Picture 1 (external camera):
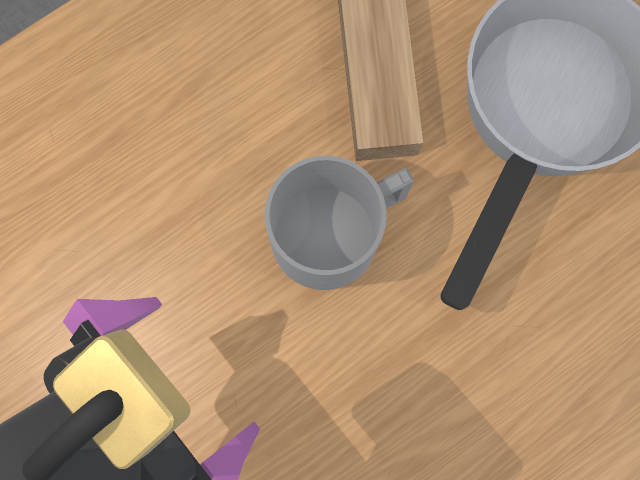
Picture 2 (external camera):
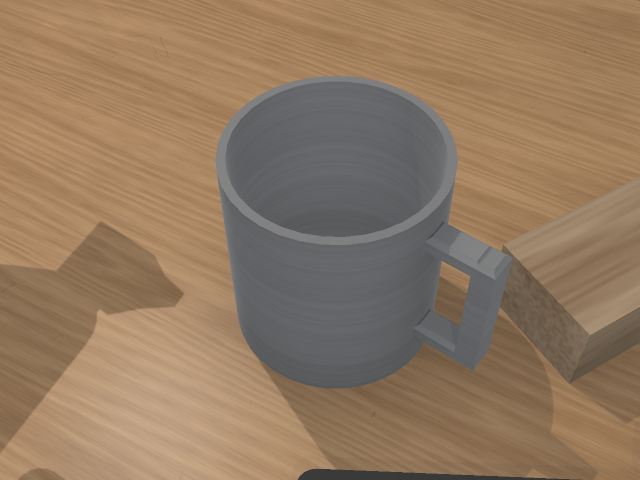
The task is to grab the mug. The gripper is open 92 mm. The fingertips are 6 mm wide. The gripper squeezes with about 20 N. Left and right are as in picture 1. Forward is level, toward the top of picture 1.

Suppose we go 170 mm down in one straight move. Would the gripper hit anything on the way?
Yes
